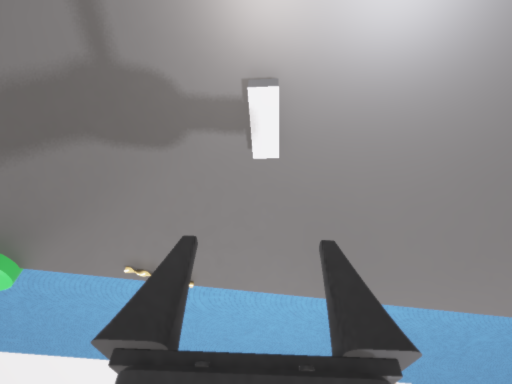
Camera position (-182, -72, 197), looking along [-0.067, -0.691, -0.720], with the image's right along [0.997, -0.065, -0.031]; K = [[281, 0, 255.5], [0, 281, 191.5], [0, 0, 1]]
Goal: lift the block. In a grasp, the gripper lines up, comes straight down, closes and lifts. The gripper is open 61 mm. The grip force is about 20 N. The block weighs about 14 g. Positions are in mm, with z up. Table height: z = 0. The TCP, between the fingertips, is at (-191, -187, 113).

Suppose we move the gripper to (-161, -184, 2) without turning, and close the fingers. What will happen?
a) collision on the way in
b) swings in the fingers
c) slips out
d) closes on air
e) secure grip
a

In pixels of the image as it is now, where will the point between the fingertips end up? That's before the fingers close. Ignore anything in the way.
(300, 120)
